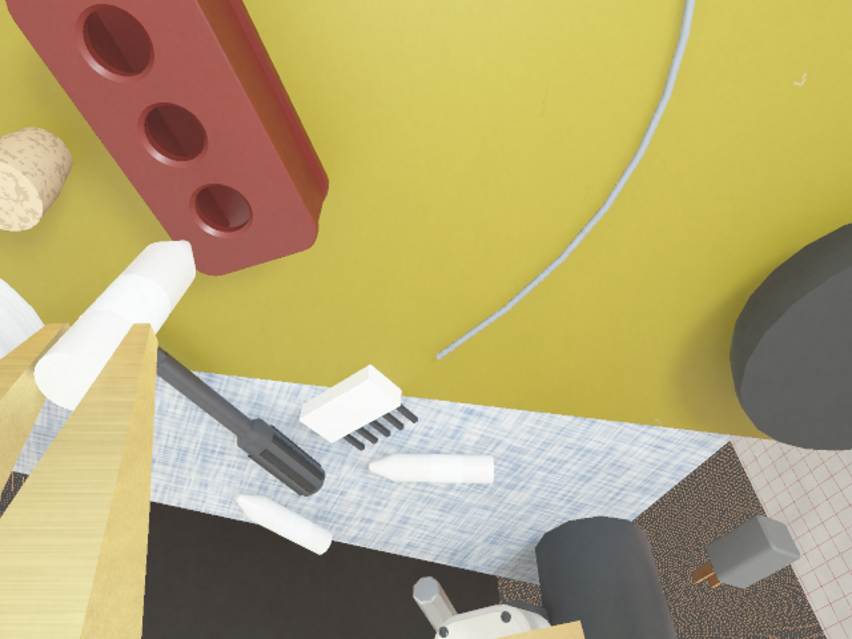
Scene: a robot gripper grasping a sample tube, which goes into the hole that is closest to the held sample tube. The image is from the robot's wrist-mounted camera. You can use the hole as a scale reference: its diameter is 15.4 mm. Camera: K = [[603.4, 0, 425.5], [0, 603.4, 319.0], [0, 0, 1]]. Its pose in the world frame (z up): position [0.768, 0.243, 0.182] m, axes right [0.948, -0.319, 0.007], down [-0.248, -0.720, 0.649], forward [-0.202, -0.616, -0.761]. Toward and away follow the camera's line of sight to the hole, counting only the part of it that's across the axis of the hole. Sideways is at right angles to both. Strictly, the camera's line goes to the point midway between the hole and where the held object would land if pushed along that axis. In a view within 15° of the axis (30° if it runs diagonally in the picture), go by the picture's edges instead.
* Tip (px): (184, 246)
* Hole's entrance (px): (221, 211)
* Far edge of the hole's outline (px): (211, 230)
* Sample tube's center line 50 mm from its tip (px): (96, 354)
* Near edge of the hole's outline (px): (231, 191)
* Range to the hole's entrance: 18.5 cm
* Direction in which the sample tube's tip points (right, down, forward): [0.00, -0.52, 0.85]
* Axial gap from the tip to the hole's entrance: 17 mm
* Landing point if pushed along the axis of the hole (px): (202, 213)
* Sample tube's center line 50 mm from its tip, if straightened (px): (111, 384)
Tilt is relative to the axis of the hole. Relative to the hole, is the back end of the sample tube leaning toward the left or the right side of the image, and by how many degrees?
Toward the left side, 5 degrees
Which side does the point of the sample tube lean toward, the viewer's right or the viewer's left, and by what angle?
The viewer's right, 5°
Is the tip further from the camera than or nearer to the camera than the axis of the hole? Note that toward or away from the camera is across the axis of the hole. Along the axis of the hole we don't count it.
Further
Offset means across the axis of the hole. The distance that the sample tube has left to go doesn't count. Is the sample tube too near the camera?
No
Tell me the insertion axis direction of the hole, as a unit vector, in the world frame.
[0.00, 0.00, -1.00]
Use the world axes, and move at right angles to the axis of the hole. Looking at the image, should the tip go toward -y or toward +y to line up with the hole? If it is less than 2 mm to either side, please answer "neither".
neither
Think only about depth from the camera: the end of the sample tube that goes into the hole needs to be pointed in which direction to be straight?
Toward the camera
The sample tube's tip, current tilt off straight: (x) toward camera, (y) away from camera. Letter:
y
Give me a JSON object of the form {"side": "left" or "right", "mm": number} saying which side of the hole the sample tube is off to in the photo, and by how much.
{"side": "left", "mm": 4}
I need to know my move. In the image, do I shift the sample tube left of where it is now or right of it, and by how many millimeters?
Right of it, 4 mm
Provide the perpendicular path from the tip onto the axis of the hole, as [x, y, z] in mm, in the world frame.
[5.4, -1.3, 0.0]
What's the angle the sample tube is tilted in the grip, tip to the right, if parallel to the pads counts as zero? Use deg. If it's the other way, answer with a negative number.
0
